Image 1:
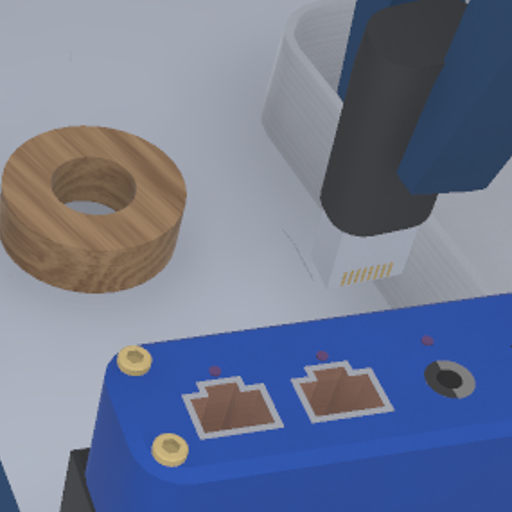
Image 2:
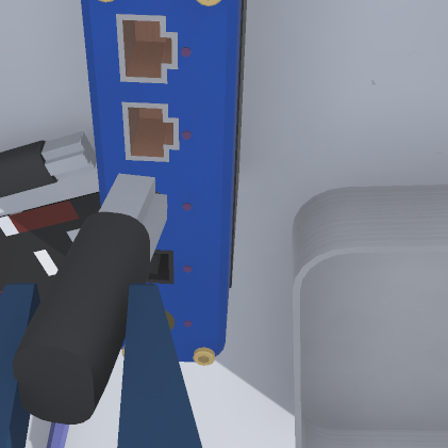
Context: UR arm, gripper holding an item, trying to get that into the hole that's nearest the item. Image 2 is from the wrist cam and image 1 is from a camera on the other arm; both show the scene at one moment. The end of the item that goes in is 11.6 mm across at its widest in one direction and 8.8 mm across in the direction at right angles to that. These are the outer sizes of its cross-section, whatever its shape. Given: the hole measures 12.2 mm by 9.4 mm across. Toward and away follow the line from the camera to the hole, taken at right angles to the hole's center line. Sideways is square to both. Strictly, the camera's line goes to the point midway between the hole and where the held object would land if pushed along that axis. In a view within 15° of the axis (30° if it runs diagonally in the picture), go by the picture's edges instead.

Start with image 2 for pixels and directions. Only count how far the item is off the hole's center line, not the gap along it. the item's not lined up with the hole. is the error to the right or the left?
to the right
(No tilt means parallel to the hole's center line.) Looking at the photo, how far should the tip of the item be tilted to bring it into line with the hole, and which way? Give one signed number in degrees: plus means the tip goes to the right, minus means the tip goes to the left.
-7°
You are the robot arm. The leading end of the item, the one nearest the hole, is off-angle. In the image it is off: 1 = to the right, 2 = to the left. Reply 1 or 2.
1
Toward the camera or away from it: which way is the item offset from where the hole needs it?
Toward
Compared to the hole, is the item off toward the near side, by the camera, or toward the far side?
Toward the near side, 5.4 mm.
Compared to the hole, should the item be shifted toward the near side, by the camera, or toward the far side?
Toward the far side, 5.4 mm.
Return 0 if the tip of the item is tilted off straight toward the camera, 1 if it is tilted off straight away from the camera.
1
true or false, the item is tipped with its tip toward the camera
false
